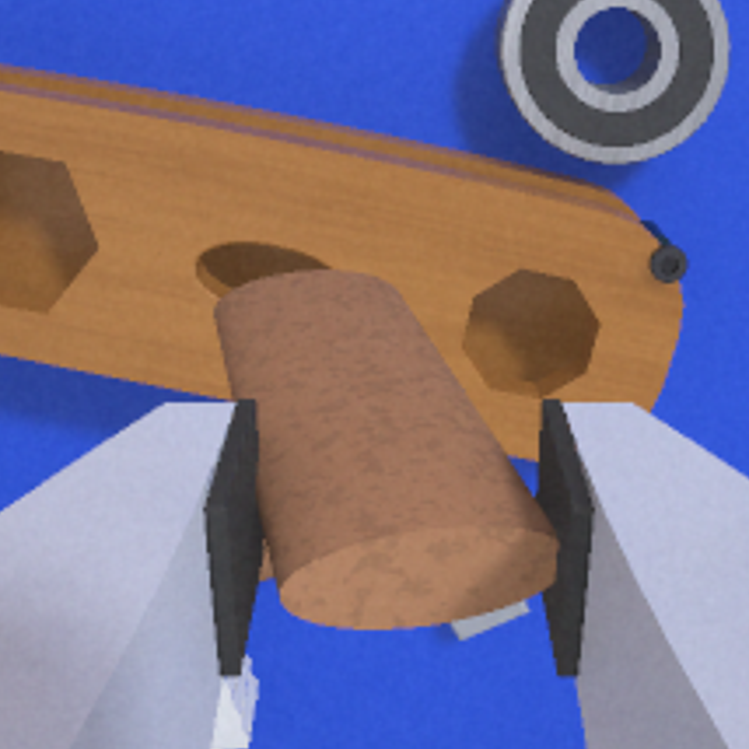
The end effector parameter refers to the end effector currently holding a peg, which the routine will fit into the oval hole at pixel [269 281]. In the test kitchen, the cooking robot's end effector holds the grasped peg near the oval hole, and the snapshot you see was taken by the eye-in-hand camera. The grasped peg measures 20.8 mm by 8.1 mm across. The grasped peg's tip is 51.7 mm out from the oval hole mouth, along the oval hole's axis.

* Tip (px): (308, 305)
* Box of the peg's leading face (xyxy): [215, 270, 397, 340]
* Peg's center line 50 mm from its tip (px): (415, 549)
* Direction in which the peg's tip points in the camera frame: [-0.22, -0.43, 0.87]
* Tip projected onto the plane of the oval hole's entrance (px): (332, 198)
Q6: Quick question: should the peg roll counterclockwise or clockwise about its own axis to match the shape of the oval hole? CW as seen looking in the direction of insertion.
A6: Clockwise
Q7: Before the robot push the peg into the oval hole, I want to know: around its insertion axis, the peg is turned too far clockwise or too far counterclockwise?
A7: Too far counterclockwise
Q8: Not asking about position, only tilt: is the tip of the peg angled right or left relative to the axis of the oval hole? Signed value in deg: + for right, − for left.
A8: -13
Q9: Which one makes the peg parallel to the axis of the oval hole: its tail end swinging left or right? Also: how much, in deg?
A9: Left, 13°
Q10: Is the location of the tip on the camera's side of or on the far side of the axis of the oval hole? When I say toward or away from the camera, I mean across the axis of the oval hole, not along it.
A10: Camera's side
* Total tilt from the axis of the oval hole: 13°
